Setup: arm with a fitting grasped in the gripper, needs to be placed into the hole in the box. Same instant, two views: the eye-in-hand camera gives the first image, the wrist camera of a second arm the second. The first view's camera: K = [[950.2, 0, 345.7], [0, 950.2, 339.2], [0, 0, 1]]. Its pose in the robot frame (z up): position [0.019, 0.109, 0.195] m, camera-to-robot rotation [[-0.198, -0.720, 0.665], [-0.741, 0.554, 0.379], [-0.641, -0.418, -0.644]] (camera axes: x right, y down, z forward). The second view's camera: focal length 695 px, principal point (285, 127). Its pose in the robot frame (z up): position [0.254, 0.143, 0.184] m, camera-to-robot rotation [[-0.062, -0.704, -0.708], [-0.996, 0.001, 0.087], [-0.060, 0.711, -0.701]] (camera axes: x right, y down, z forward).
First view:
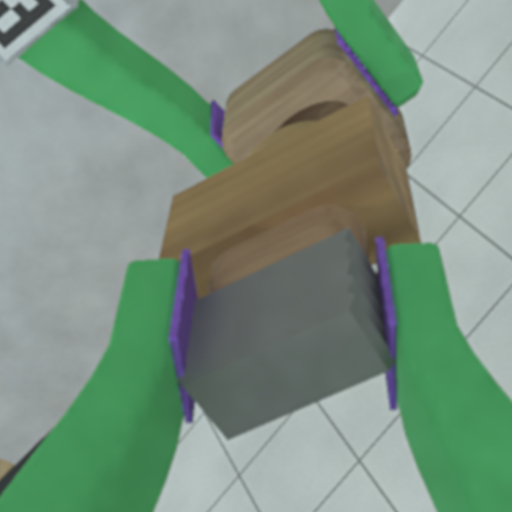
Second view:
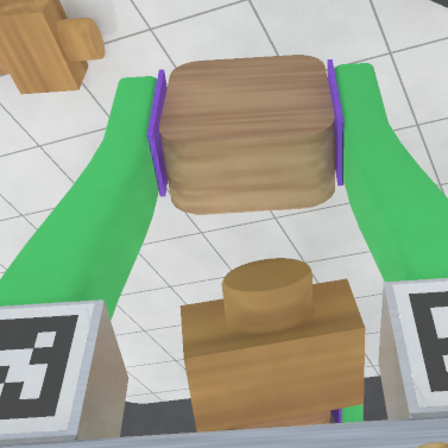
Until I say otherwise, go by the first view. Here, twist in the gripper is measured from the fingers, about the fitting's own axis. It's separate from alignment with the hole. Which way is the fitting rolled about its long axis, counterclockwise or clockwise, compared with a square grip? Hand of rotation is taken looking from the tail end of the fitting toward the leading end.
Counterclockwise

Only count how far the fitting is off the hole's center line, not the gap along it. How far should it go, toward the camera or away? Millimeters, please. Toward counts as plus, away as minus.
-5.6 mm

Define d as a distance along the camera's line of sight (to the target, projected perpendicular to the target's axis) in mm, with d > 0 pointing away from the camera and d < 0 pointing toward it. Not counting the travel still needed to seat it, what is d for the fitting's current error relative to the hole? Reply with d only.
-5.6

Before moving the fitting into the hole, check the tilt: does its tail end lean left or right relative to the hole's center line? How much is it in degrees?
Left, 1°

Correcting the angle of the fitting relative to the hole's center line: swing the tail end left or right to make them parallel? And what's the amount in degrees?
Right, 1°

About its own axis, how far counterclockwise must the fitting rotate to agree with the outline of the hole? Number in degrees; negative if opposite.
8

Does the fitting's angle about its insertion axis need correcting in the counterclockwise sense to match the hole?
Yes.

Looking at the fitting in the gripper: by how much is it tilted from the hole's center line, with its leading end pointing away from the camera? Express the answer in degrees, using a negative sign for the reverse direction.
1

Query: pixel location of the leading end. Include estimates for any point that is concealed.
(290, 151)

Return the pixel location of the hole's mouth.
(309, 137)

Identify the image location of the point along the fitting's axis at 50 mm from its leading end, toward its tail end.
(286, 333)

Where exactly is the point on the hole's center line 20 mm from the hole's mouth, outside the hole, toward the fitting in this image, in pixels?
(312, 192)

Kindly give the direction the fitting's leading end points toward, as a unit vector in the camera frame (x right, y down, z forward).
[-0.04, -0.60, 0.80]

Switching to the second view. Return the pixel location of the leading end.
(266, 274)

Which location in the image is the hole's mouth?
(258, 181)

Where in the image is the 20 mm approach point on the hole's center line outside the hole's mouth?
(265, 264)

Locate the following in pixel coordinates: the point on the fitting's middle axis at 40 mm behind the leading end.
(278, 414)

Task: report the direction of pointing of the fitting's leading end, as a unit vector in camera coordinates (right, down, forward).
[-0.05, -0.85, -0.52]

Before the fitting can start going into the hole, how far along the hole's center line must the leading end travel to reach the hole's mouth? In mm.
16.3 mm

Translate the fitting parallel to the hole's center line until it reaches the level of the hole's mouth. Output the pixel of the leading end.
(260, 204)

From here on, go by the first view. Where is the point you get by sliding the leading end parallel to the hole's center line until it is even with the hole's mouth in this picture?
(289, 108)
